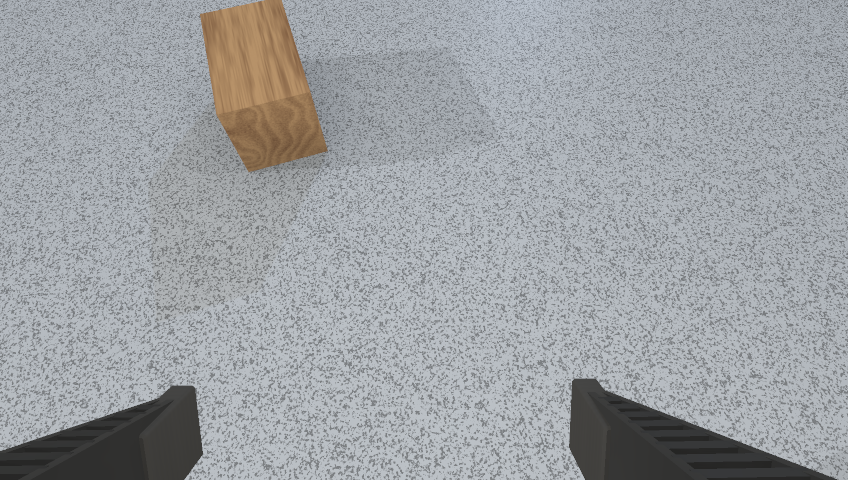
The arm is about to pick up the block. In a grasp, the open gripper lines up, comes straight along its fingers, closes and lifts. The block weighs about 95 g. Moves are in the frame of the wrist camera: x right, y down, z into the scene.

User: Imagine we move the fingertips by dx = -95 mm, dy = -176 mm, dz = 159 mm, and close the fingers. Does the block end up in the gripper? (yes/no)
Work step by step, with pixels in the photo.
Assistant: Open fingertips: (172, 8) and (318, 5)
Their height above the table: 38 mm
Way in: clear.
The fingers overlap it by 13 mm from their tips.
Width at the pads: 47 mm
Once gripped, the pads press on it about 25° from head-on.
Weight: about 95 g
Center of mass: (264, 83)
The pads can hold that.
Answer: yes
